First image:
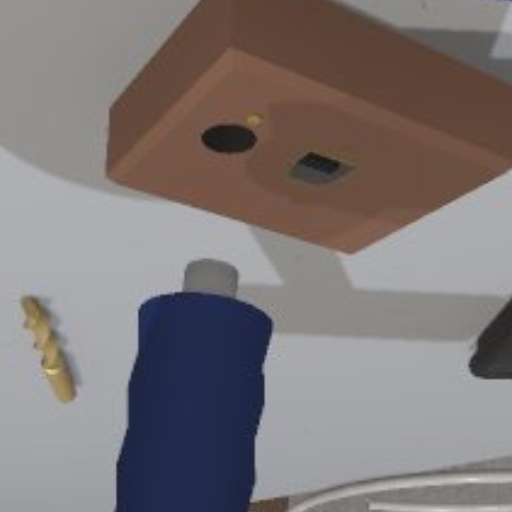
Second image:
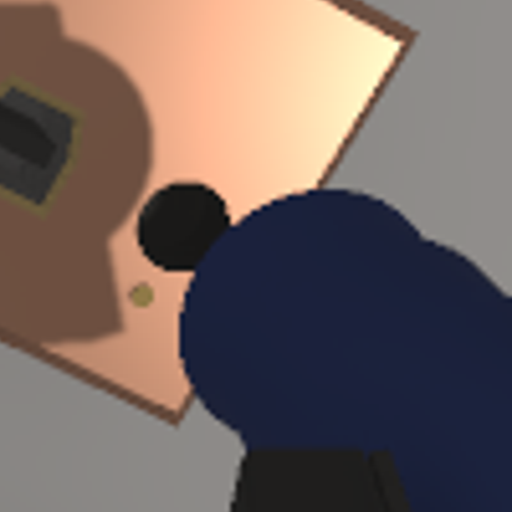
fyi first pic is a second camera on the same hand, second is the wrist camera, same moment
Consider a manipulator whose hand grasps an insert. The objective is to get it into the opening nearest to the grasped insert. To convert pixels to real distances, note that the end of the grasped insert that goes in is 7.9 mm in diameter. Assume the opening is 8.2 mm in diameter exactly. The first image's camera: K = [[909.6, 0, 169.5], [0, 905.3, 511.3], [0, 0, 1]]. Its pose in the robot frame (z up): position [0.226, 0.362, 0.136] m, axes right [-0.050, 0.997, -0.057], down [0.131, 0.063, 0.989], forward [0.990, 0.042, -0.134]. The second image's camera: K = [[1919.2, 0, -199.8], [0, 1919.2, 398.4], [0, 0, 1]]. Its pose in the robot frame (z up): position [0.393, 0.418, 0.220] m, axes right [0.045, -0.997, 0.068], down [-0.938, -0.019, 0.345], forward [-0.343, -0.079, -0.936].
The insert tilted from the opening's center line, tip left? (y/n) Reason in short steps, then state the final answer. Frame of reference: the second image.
Tip at (269, 284)
30 mm back along its center line: (446, 440)
If it were straight, that would be at (414, 425)
The difference has a component of 34.0 px right
At about 15.88 px/mm, that's 34.0 / 15.88 = 2.1 mm
Its rear end leans asin(2.1 / 30) = 4° that way, so its tip points left
Answer: yes

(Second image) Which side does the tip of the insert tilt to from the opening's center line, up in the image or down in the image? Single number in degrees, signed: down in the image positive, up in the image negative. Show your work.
Tip at (269, 284)
30 mm back along its center line: (446, 440)
If it were straight, that would be at (414, 425)
The difference has a component of 16.2 px down in the image
At about 15.26 px/mm, that's 16.2 / 15.26 = 1.1 mm
Its rear end leans asin(1.1 / 30) = 2° that way, so its tip points up in the image
Answer: -2

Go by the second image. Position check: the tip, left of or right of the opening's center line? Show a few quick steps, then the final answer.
Tip at (269, 284), opening at (183, 226)
Gap along the axis ≈ 20.1 mm
Pushed straight in, it lands at (200, 216)
Its miss has a component of 16.4 px right
Scale that way ≈ 11.47 px/mm
Offset = 16.4 / 11.47 = 1.4 mm
Answer: right

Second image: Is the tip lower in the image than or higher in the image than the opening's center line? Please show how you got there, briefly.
Tip at (269, 284), opening at (183, 226)
Gap along the axis ≈ 20.1 mm
Pushed straight in, it lands at (200, 216)
Its miss has a component of 10.2 px up in the image
Scale that way ≈ 11.33 px/mm
Offset = 10.2 / 11.33 = 0.9 mm
Answer: higher
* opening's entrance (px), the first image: (229, 139)
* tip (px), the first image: (212, 270)
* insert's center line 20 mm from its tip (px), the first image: (195, 401)
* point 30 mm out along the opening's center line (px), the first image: (218, 334)
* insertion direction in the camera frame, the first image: [0.06, -0.99, 0.13]
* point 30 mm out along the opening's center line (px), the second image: (290, 337)
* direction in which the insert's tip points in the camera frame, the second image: [-0.14, -0.38, 0.92]
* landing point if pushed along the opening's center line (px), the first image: (219, 142)
